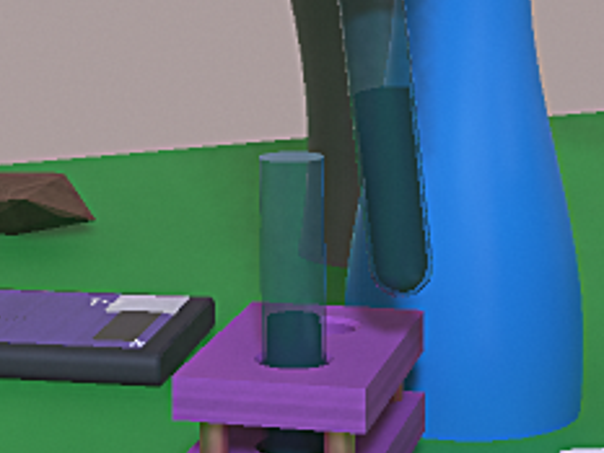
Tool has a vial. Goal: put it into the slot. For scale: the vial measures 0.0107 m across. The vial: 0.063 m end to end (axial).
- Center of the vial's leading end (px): (404, 295)
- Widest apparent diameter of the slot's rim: 65 px
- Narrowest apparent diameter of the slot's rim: 16 px
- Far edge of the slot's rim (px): (324, 317)
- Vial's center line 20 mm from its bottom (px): (391, 180)
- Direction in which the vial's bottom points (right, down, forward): [0.14, 0.98, 0.17]
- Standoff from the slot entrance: 9 mm
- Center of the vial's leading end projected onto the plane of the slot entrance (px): (404, 349)
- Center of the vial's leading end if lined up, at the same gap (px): (323, 273)
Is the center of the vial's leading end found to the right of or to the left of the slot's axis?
Right
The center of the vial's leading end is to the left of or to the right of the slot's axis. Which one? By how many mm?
14 mm right
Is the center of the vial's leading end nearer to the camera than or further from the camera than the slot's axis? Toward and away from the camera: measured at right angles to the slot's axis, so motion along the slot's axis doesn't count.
Nearer
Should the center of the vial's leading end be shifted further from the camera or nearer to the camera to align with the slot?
Further
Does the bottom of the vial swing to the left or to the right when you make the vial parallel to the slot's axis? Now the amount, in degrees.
5.8° left
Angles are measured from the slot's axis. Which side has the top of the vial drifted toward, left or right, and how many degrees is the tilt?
Left, 5.8°
